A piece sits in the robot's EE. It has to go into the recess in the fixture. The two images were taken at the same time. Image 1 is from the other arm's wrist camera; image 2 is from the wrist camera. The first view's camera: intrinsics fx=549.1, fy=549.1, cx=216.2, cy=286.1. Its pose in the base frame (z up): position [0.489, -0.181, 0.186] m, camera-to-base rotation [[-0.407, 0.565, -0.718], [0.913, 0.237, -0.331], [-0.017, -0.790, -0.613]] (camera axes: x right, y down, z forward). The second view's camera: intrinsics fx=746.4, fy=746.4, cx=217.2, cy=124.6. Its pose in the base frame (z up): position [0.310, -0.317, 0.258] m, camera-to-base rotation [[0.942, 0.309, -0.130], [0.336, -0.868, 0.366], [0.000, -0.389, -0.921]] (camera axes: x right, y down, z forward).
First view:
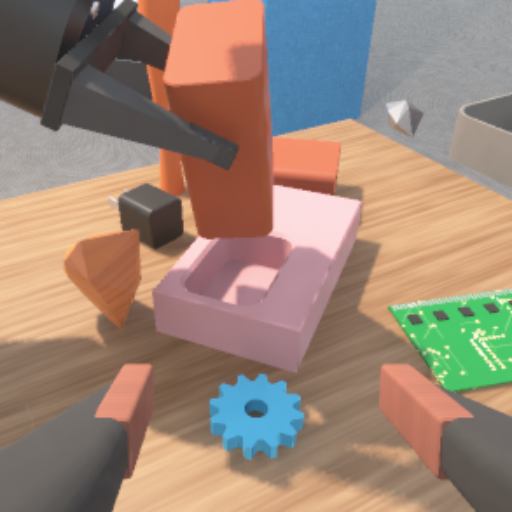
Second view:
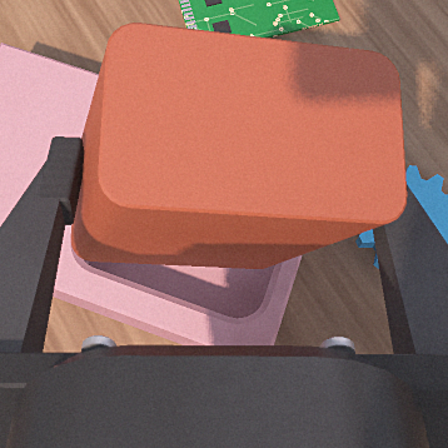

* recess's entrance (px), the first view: [240, 260]
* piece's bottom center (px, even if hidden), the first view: [237, 194]
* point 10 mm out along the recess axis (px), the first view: [240, 244]
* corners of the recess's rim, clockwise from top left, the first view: [228, 223], [296, 238], [255, 306], [178, 286]
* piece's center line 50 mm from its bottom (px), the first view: [224, 98]
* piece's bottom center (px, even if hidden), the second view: [178, 203]
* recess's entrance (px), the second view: [182, 232]
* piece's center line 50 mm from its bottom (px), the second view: [226, 156]
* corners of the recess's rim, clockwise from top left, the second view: [116, 147], [293, 207], [255, 325], [68, 257]
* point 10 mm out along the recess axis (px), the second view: [181, 223]
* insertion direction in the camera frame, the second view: [0.00, 0.39, 0.92]
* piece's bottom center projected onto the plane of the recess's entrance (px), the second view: [184, 238]
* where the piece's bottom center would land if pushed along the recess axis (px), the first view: [236, 261]
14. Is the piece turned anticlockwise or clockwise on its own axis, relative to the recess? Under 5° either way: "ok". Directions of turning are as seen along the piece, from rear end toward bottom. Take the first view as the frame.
anticlockwise
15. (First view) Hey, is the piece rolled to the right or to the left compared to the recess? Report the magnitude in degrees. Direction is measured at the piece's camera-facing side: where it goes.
right, 19.3°
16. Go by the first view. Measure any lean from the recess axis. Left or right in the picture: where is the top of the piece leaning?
Left
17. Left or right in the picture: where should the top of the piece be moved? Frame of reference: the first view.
Right
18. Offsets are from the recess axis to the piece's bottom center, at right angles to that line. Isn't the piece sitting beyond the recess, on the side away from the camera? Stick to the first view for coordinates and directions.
No
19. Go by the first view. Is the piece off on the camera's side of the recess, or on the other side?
the camera's side
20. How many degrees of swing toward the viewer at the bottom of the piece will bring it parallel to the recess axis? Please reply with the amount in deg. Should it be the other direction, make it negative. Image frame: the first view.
14.0
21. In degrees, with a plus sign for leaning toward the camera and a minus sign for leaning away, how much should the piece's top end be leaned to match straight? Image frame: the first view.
-14.0°
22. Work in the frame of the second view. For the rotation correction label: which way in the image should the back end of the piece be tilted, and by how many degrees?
Left, 14.1°
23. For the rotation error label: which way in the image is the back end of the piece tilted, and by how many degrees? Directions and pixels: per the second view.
Right, 14.1°
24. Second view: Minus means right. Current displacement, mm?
-0.7 mm
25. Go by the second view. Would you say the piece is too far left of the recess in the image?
No
